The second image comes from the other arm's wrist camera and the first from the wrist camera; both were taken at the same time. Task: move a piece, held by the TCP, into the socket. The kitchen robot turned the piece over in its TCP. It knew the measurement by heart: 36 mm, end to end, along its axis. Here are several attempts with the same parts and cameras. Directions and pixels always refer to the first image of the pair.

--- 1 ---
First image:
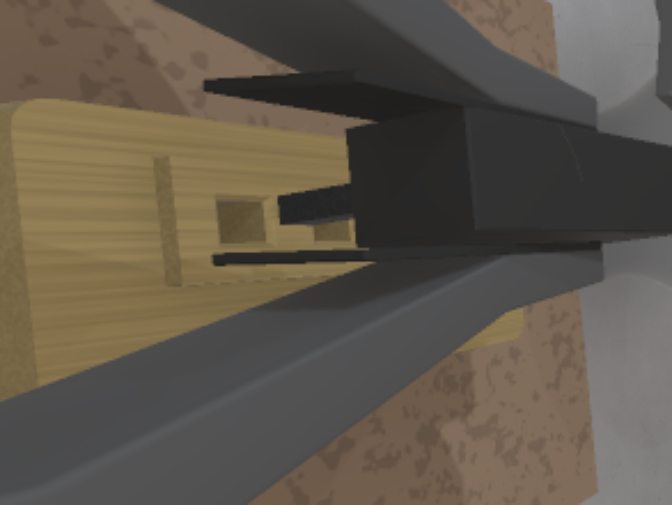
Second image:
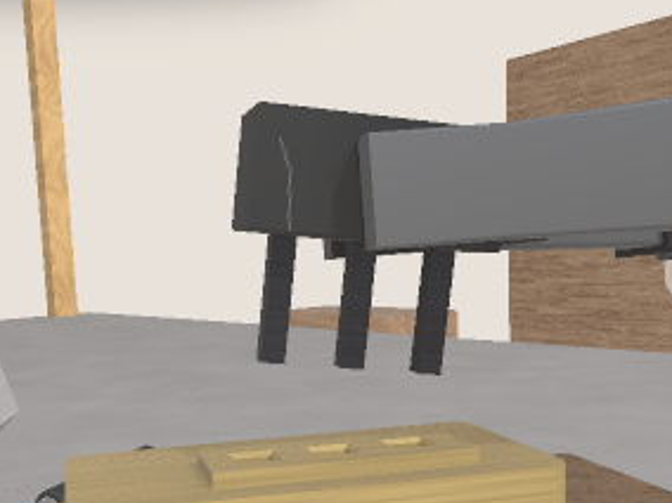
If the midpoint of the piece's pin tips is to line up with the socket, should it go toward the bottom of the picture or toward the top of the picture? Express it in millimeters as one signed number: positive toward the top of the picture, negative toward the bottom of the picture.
-0.4

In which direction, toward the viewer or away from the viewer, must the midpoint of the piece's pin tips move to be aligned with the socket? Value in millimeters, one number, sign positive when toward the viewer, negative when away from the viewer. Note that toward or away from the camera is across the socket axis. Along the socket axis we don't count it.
-2.8

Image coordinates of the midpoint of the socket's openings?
[335, 222]

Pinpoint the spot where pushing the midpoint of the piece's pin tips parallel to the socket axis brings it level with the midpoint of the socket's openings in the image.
[316, 221]

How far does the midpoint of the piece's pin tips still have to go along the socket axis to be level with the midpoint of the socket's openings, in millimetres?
12.3 mm

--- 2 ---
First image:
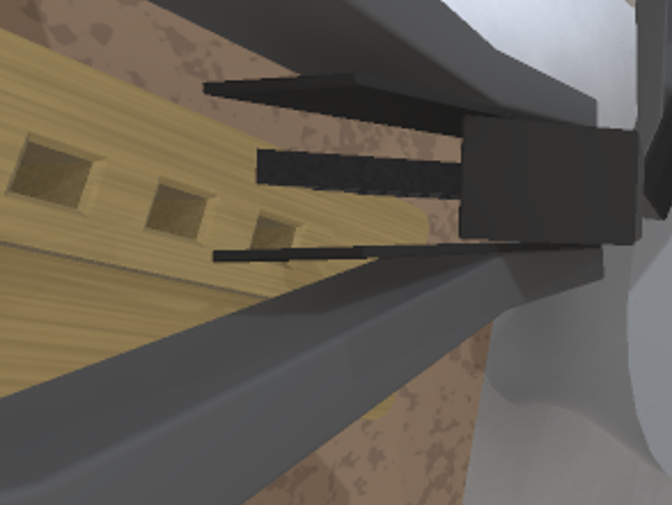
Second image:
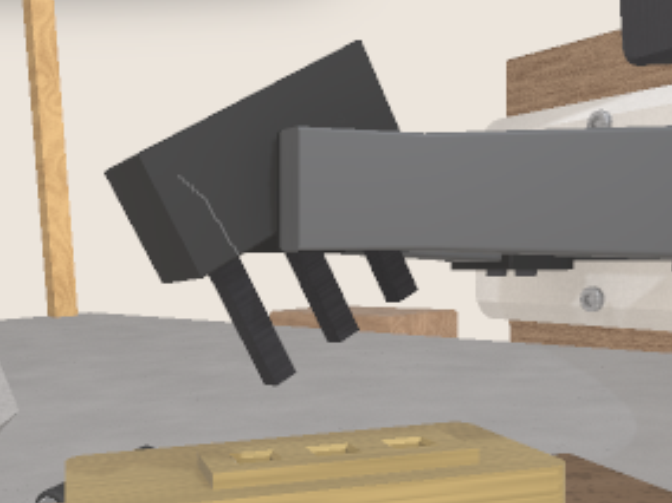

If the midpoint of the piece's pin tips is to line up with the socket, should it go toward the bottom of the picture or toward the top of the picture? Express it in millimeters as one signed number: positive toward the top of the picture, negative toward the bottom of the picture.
-4.1

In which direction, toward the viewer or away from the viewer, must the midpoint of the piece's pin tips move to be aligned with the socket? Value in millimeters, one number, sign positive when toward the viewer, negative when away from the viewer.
0.5

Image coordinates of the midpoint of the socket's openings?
[183, 212]

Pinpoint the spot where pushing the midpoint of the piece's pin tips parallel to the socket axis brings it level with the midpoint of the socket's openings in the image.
[184, 178]

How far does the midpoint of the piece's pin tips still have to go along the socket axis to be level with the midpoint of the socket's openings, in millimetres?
17.5 mm

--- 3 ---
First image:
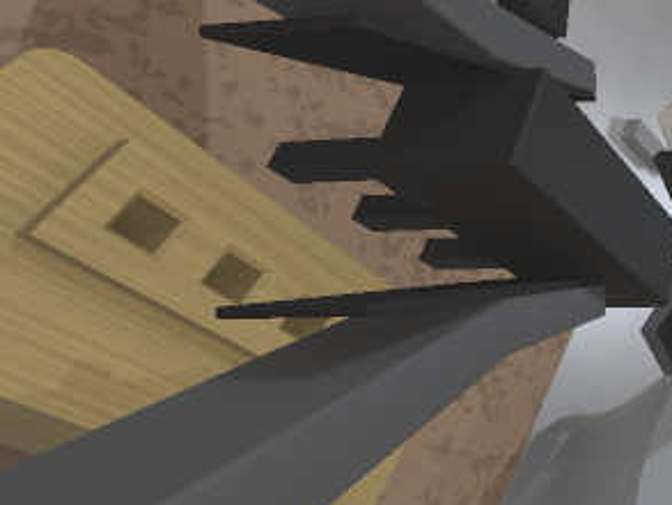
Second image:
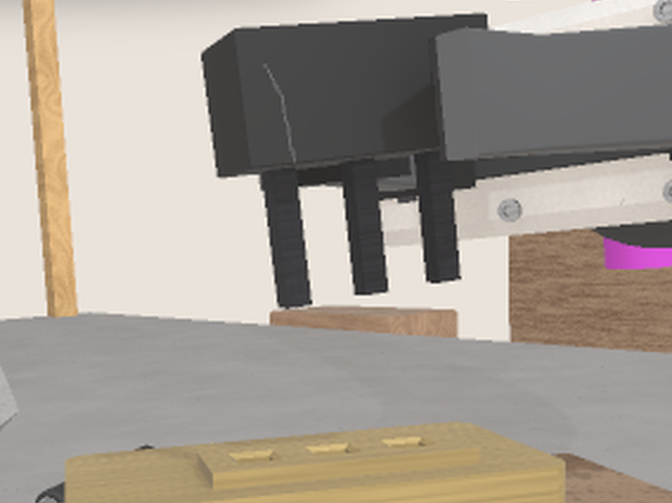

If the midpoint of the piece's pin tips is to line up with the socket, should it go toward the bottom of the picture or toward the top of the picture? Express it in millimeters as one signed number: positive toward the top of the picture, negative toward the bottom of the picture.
-7.4

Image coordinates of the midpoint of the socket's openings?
[237, 277]

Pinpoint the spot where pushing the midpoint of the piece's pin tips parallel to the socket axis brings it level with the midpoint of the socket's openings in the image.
[230, 225]

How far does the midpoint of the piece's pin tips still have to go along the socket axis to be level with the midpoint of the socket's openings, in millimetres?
23.5 mm
